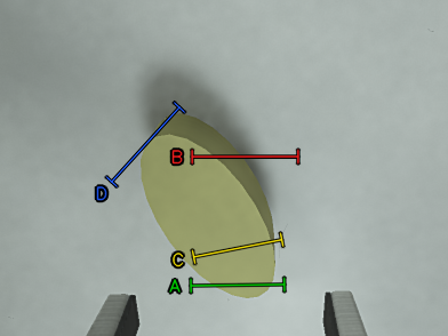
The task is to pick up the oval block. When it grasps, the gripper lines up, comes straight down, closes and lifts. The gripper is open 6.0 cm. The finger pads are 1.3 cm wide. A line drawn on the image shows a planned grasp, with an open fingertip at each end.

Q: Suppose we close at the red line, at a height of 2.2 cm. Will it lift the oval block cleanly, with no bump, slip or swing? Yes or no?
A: No
